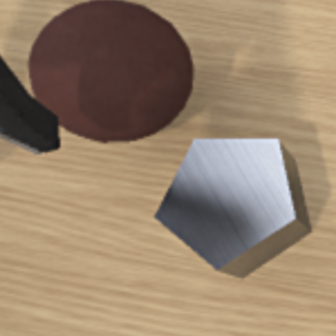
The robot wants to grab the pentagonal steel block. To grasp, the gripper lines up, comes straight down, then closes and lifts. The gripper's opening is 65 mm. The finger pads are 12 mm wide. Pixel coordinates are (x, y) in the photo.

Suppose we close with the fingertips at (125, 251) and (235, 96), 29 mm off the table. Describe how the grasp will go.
The fingers miss it, and close on air.
